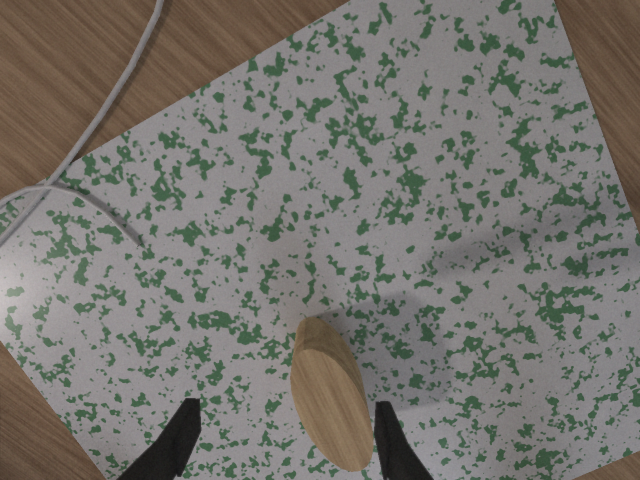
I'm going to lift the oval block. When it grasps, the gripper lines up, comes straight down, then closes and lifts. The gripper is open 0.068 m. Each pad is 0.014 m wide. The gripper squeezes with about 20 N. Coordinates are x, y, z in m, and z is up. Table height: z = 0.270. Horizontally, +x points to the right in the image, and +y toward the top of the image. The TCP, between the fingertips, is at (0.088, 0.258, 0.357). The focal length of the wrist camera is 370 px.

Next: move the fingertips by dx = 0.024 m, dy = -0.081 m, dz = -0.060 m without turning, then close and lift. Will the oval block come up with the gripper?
No.

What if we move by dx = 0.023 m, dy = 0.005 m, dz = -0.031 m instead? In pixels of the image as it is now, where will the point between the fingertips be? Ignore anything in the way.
(340, 361)

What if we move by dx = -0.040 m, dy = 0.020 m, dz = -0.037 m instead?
(211, 327)
